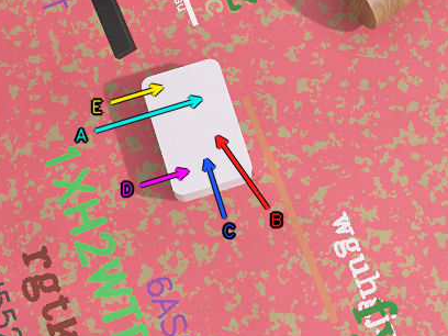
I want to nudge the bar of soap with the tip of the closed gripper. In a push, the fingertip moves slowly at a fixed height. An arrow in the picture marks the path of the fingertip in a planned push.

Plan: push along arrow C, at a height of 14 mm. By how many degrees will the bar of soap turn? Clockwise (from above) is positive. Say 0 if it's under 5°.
0
